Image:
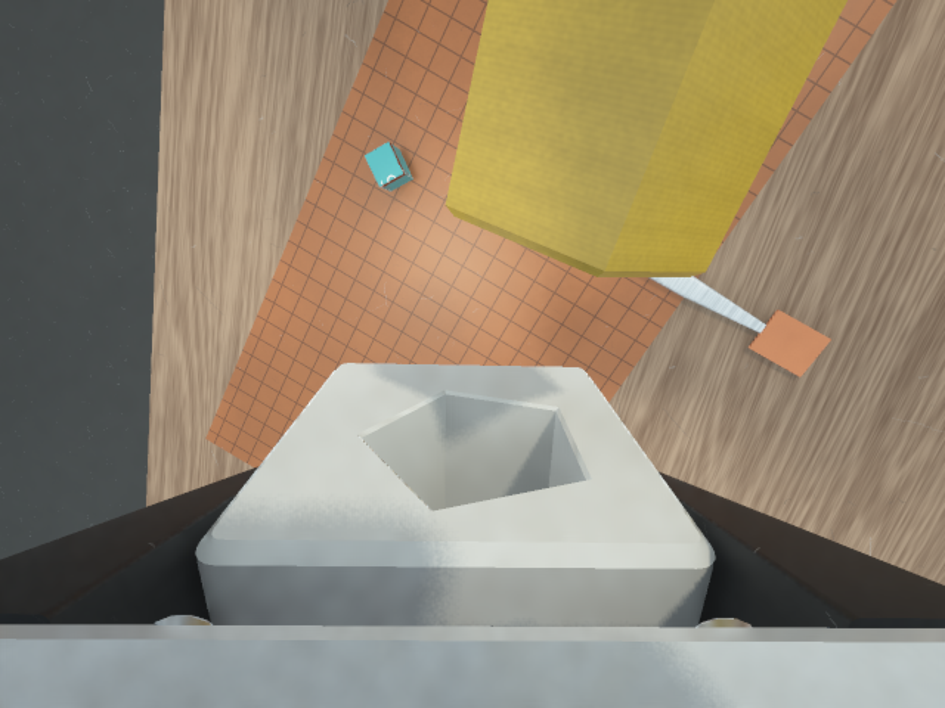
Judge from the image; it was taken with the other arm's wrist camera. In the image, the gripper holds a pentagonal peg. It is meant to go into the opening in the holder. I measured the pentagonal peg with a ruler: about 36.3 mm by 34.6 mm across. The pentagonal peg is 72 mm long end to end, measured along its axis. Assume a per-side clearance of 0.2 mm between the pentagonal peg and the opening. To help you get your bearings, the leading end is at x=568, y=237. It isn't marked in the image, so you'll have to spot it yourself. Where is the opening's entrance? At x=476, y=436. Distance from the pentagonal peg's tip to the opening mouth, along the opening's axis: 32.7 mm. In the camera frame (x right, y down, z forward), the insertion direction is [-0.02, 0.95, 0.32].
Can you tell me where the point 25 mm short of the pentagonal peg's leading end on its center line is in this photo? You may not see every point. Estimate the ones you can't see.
x=640, y=32
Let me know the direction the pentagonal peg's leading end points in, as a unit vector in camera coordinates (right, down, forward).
[-0.24, 0.85, 0.47]
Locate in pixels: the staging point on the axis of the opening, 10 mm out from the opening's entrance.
x=478, y=381
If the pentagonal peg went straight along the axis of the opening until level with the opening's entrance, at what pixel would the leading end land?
x=550, y=436
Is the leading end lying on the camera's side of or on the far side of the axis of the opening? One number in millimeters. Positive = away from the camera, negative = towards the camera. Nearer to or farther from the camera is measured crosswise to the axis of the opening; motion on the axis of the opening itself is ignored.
1.9
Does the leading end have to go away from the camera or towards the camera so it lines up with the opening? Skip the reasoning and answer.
towards
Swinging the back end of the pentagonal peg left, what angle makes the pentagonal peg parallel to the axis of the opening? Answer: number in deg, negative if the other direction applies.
13.6
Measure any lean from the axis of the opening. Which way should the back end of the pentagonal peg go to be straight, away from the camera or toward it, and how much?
Away from the camera, 8.3 degrees.
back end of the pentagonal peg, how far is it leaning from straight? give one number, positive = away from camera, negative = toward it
-8.3°
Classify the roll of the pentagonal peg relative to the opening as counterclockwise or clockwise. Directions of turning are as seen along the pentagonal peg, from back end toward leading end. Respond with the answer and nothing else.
counterclockwise
